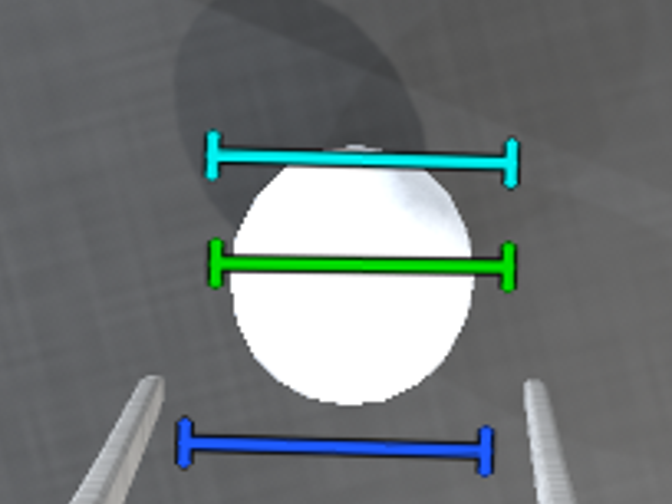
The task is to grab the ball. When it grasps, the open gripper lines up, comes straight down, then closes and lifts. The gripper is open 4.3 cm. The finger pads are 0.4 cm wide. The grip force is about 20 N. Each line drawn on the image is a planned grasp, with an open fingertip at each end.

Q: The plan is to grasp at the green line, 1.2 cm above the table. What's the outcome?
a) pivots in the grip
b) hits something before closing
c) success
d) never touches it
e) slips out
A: c
